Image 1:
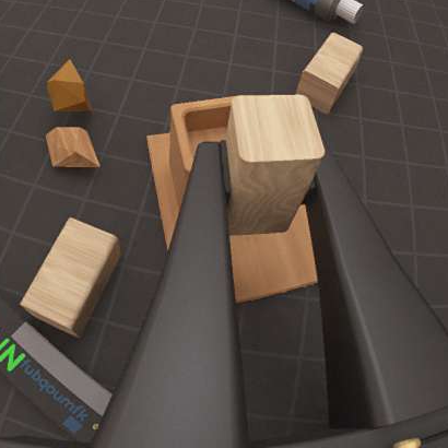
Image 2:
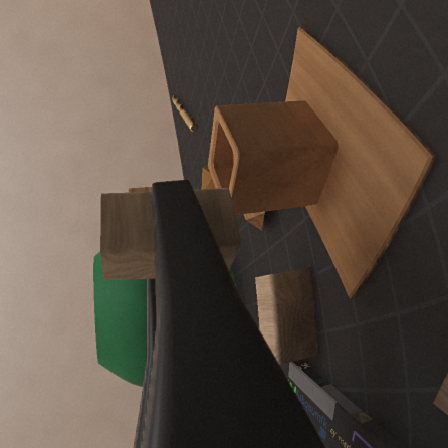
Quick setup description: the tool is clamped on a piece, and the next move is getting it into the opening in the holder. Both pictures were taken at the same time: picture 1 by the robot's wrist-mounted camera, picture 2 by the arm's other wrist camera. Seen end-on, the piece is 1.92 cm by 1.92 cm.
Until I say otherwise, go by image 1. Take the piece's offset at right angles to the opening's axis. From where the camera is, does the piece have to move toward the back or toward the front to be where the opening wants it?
back

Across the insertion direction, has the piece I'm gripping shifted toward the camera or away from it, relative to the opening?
It has shifted toward the camera.

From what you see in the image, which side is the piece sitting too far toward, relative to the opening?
The right

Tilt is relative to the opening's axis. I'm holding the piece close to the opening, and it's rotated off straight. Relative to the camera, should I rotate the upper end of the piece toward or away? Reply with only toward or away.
toward

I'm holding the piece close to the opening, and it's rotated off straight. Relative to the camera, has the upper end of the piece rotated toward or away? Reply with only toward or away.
away

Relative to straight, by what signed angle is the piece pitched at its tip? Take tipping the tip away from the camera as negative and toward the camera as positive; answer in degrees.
+2.5°

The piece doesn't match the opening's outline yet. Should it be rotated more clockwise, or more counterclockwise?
It should be rotated more counterclockwise.

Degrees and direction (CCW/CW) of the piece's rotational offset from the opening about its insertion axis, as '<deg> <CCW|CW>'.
9.4 CW

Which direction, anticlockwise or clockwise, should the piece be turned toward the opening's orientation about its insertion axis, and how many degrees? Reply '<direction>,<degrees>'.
anticlockwise,9.4
